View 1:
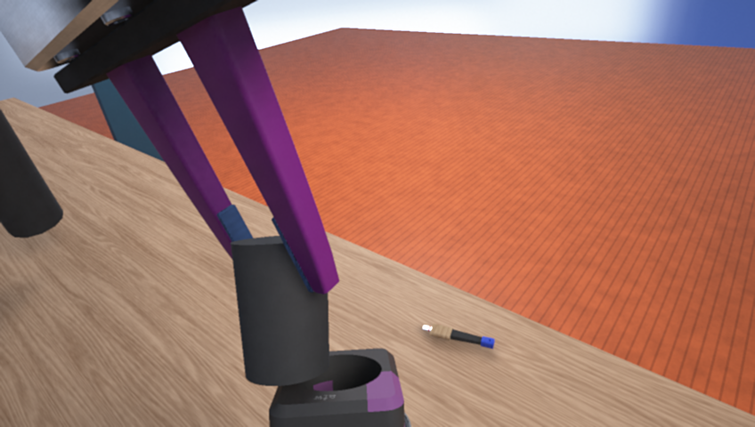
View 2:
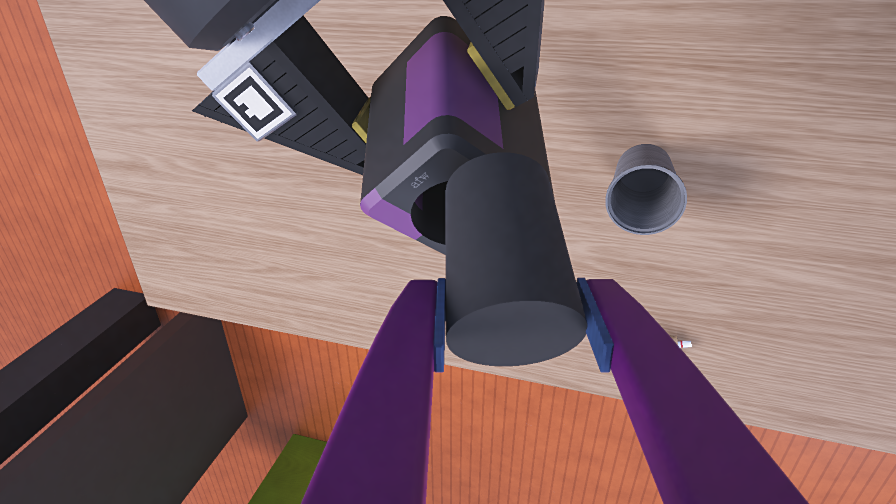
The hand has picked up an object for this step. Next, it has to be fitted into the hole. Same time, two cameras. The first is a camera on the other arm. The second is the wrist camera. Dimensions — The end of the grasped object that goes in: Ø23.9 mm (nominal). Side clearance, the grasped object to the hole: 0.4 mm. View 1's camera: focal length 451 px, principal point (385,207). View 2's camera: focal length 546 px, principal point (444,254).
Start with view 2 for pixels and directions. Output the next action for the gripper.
Move the object 8.1 mm to the left and 10.7 mm further from the camera. Then guide it straight in.
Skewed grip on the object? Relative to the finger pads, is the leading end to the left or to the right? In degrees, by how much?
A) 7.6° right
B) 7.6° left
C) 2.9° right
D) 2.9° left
D
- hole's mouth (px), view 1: (337,371)
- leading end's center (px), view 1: (288,368)
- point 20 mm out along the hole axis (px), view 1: (334,300)
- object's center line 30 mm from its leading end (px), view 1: (281,259)
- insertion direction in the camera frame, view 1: [0.04, 1.00, 0.05]
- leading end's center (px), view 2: (497,190)
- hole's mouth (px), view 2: (462,215)
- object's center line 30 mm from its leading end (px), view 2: (512,310)
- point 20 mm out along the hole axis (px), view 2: (466,286)
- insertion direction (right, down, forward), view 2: [-0.01, -0.81, 0.58]
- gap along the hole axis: 2.6 mm
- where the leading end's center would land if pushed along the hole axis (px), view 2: (496,181)
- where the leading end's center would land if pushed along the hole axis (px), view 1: (288,377)
